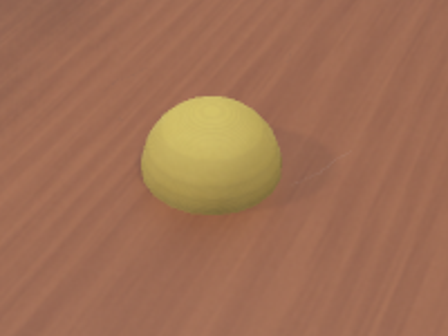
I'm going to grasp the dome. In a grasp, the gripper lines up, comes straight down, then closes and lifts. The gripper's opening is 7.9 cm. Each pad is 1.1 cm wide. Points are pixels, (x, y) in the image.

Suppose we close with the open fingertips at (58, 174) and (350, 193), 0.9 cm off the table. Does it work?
No
